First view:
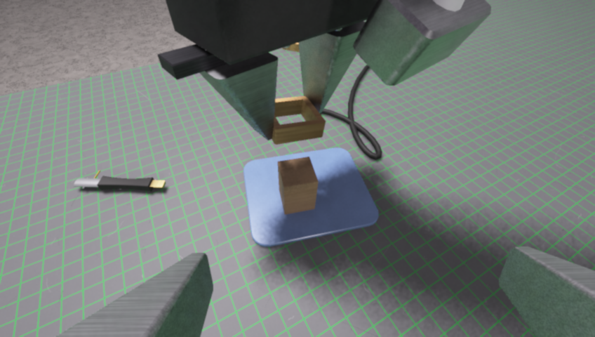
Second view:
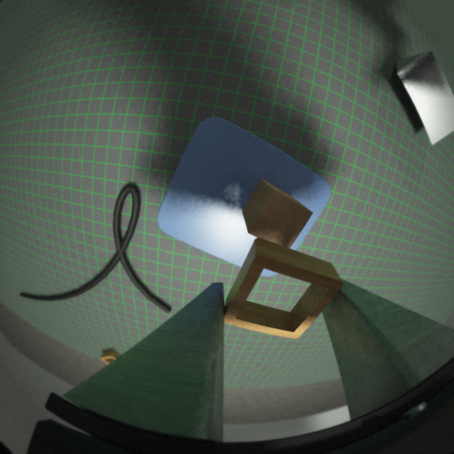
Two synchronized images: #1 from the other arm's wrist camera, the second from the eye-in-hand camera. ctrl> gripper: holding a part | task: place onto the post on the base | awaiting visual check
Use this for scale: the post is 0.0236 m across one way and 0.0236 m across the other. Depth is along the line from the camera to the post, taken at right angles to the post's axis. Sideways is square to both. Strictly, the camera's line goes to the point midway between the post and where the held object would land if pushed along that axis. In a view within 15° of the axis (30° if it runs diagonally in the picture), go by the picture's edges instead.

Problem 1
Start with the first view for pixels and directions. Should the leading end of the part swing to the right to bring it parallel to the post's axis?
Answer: Yes
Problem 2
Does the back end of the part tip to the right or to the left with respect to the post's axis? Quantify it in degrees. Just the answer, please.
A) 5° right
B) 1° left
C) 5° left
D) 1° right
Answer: A
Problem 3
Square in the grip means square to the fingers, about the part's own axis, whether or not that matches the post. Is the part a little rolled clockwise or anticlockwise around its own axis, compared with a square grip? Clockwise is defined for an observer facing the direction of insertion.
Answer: Clockwise
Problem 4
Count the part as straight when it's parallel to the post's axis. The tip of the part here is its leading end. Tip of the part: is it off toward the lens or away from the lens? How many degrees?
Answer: Toward the lens, 5°
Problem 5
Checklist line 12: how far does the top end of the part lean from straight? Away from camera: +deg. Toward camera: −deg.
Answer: 5°
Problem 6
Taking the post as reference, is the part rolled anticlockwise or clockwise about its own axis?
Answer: Anticlockwise
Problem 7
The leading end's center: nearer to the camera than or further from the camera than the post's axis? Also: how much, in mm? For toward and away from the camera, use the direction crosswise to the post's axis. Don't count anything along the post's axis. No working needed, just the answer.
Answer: 15.8 mm further
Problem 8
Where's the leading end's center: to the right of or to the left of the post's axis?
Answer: Left
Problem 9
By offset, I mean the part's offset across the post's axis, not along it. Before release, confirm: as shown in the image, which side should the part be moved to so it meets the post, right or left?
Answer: Right
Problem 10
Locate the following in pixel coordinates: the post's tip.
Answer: [297, 171]
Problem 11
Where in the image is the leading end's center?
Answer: [290, 126]
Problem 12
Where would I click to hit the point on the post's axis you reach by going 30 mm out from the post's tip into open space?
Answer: [298, 139]
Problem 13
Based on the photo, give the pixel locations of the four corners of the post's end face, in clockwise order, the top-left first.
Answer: [277, 161], [309, 156], [318, 181], [283, 187]
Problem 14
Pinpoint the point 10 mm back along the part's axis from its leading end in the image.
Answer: [292, 113]
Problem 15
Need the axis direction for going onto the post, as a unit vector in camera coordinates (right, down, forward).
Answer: [-0.02, 0.65, 0.76]
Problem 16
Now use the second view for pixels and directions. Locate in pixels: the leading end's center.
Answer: [278, 284]
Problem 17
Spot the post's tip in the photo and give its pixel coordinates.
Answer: [281, 222]
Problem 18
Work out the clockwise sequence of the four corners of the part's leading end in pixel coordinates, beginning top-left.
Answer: [255, 235], [334, 263], [293, 319], [224, 301]
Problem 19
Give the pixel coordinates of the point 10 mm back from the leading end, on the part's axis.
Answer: [281, 303]
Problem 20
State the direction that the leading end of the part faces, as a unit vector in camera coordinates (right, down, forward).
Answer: [0.09, -0.37, 0.93]
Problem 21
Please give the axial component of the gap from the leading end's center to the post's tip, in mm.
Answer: 26.6
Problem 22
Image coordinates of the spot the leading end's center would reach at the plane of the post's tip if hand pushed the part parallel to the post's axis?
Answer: [265, 251]
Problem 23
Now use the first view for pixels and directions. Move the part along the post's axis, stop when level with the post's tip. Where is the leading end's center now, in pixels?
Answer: [290, 154]
